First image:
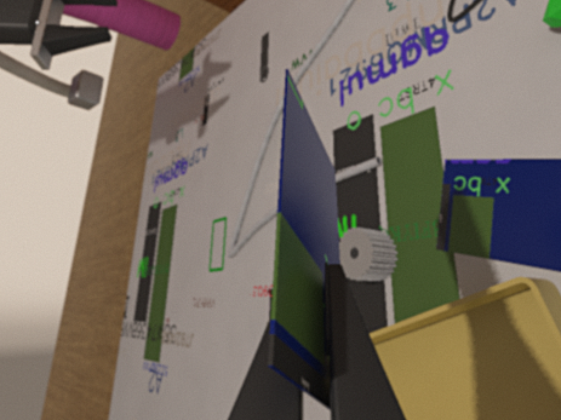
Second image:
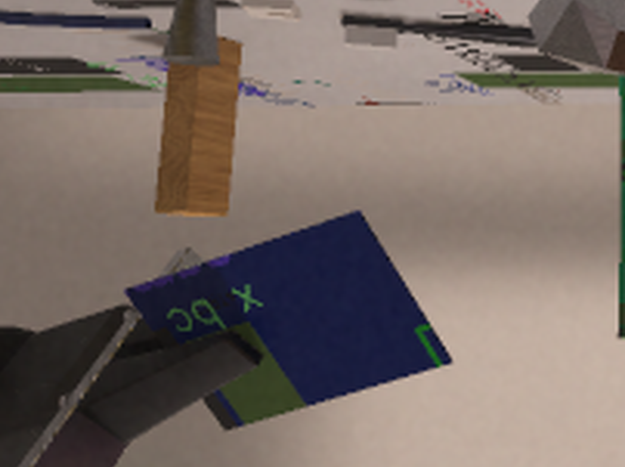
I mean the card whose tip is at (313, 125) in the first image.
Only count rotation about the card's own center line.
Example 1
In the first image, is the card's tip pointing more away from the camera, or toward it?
Away
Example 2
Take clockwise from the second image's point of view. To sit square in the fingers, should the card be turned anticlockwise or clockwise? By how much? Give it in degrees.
Anticlockwise, 18°
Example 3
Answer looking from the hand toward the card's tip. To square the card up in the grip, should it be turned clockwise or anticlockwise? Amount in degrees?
Clockwise, 18°
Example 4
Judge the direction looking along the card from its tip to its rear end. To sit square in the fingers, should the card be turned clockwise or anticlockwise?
Anticlockwise
